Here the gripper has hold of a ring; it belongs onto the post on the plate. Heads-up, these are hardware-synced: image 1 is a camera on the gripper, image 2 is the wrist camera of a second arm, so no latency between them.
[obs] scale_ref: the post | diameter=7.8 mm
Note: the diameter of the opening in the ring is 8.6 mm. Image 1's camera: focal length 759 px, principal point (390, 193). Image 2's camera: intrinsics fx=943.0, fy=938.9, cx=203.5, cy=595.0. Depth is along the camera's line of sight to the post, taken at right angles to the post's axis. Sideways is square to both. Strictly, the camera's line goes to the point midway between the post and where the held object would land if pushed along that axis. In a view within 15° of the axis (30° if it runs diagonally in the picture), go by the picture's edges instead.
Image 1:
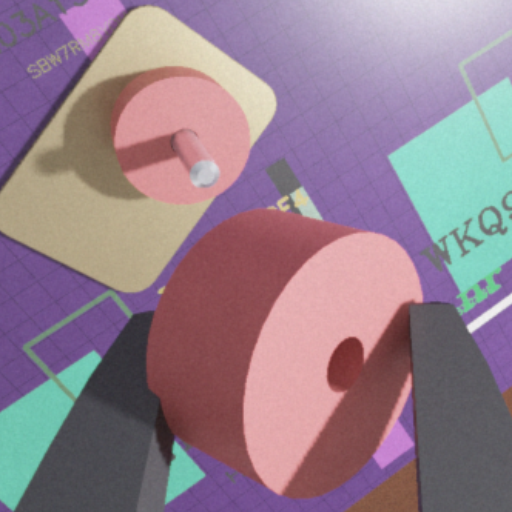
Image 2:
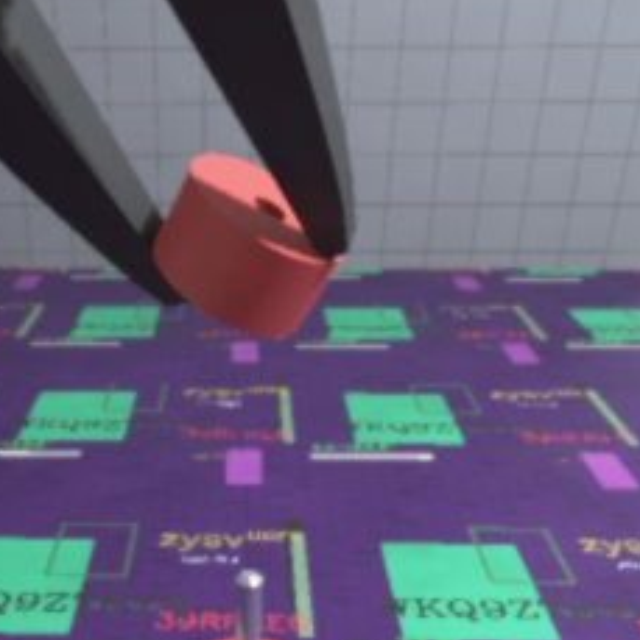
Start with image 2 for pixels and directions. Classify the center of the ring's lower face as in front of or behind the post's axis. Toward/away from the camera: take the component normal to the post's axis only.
Behind

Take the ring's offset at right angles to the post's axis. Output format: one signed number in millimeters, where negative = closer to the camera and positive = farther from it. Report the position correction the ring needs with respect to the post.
-2.1
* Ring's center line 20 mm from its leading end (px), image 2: (268, 211)

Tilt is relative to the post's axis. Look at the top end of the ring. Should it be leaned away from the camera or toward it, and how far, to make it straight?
Away from the camera, 13 degrees

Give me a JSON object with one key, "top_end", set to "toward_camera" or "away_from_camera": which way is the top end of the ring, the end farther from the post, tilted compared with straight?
{"top_end": "toward_camera"}
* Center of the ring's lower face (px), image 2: (227, 283)
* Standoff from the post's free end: 81.3 mm
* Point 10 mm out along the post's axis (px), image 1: (212, 187)
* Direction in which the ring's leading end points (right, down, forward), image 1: [-0.79, -0.16, 0.59]
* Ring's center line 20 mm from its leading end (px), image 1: (341, 362)
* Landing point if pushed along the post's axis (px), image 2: (225, 569)
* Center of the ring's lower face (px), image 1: (249, 327)
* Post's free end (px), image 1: (206, 176)
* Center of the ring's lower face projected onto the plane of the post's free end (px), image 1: (179, 184)
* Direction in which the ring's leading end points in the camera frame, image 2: [-0.45, 0.62, 0.65]
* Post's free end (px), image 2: (248, 573)

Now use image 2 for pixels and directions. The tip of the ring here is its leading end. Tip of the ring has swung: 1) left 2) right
1

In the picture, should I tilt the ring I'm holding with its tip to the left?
No
